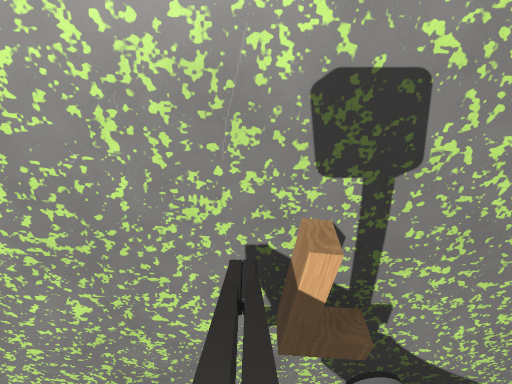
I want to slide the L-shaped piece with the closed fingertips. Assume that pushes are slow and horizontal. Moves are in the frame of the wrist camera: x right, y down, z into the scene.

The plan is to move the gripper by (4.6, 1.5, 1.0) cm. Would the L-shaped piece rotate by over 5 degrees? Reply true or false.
true
